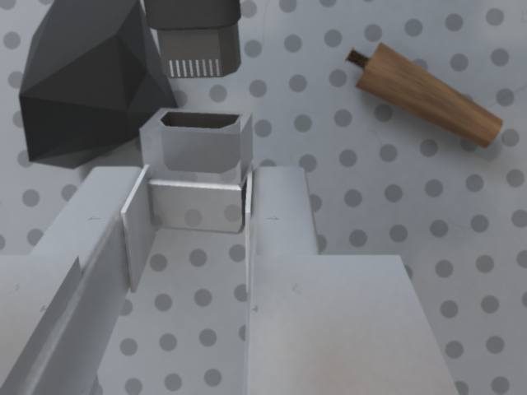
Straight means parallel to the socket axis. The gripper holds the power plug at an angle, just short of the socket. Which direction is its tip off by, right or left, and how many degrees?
Right, 3 degrees
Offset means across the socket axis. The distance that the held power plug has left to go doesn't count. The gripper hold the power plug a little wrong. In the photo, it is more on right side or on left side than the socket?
Right side
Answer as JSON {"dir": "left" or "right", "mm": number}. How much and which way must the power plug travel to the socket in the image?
{"dir": "left", "mm": 1.2}
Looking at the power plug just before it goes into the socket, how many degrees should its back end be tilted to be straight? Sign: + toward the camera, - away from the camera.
-2°
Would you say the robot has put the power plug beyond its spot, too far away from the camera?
Yes
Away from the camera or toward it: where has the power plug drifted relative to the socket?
Away from it
